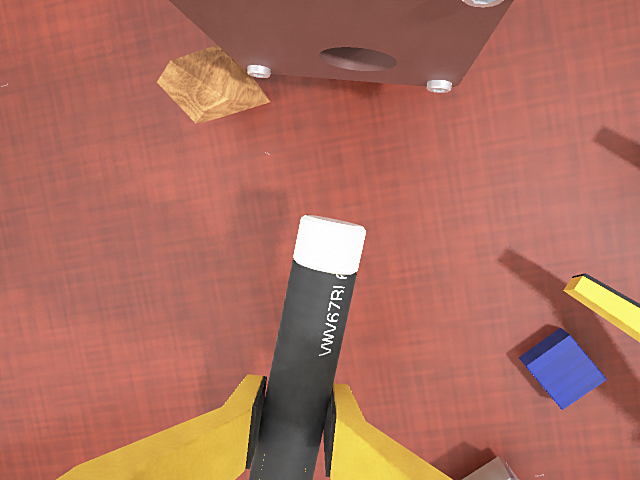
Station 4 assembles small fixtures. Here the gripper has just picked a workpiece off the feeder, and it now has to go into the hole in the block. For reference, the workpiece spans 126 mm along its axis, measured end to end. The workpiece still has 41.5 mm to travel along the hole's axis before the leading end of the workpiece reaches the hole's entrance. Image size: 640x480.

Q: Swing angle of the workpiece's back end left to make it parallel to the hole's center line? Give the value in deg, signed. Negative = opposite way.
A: -5

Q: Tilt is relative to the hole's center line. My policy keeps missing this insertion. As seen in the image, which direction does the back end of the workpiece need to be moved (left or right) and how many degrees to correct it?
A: Right, 5 degrees

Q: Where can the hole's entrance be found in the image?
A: (357, 60)

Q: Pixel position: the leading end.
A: (334, 220)

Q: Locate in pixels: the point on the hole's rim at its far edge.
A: (356, 70)

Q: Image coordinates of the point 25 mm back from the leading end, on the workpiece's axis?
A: (315, 311)

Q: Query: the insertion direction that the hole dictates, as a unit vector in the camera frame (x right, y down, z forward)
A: [0.11, -0.99, -0.10]

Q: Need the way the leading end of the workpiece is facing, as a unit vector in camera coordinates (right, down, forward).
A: [0.20, -0.97, -0.09]

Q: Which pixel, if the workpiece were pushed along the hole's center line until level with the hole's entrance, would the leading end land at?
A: (352, 60)

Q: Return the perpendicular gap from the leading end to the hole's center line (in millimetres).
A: 1 mm
